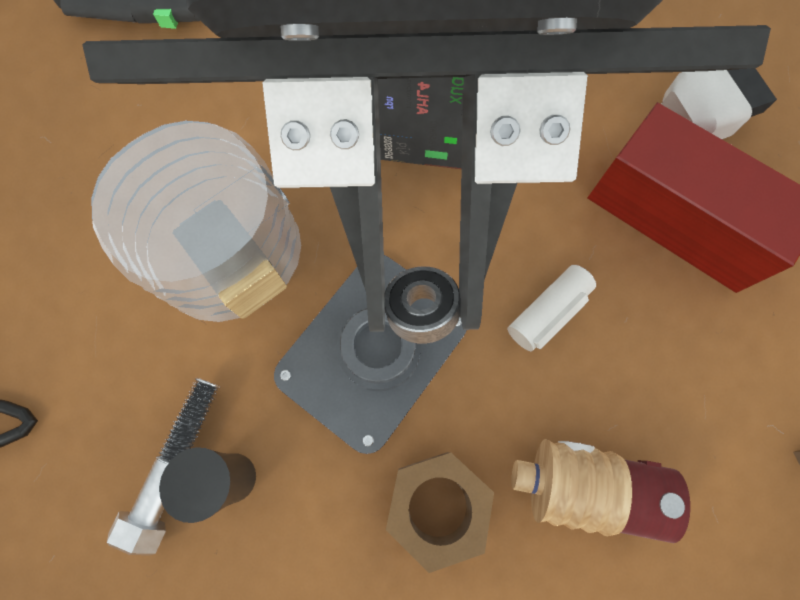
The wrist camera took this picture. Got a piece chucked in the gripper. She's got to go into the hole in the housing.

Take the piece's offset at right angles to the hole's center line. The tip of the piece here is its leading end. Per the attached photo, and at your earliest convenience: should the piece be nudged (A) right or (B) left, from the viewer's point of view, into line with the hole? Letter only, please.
B
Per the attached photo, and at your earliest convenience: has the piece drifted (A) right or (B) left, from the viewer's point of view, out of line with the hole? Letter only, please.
A
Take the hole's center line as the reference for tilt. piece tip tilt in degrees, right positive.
6.3
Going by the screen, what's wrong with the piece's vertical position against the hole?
It's low
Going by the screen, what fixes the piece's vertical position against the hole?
Bring it higher
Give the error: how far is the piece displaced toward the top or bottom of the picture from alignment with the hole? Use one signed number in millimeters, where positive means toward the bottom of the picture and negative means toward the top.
+7.0 mm
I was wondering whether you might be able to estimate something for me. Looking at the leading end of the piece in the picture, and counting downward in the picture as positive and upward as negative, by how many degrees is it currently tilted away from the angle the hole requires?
+15.1°
